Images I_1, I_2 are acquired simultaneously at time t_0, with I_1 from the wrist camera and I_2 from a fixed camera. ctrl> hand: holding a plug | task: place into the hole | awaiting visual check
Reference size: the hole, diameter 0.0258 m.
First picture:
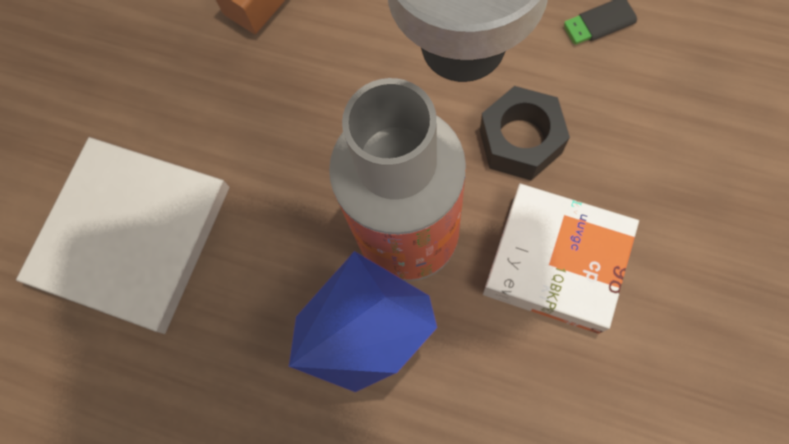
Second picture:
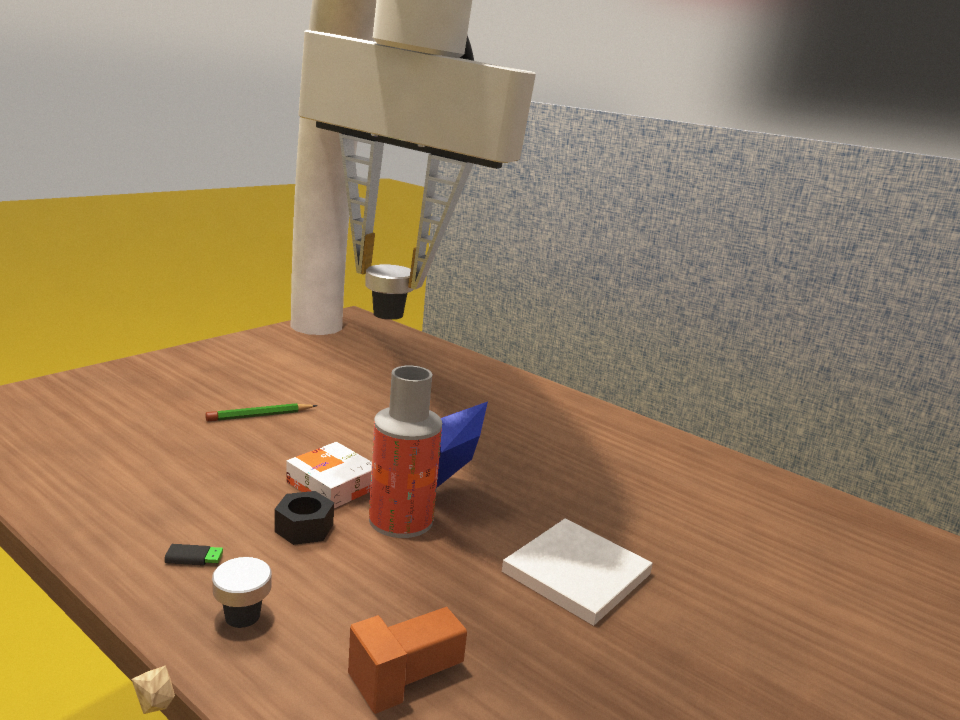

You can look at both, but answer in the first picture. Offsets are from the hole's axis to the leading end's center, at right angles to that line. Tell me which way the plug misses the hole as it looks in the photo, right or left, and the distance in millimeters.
Right, 21.9 millimeters
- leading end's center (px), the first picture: (463, 44)
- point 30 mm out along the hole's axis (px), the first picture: (380, 71)
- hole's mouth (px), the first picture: (389, 120)
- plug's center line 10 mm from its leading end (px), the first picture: (464, 20)
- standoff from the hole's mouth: 40.8 mm
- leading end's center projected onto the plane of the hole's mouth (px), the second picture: (385, 366)
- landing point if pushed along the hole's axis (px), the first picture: (458, 117)
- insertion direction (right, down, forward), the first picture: [0.06, 0.28, 0.96]
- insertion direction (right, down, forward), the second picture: [-0.10, 0.93, 0.36]
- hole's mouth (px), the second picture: (412, 373)
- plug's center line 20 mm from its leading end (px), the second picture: (389, 288)
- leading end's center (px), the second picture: (388, 314)

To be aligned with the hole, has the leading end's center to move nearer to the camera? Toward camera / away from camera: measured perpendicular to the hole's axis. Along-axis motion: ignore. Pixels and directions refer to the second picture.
yes

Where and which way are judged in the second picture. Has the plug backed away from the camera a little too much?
Yes
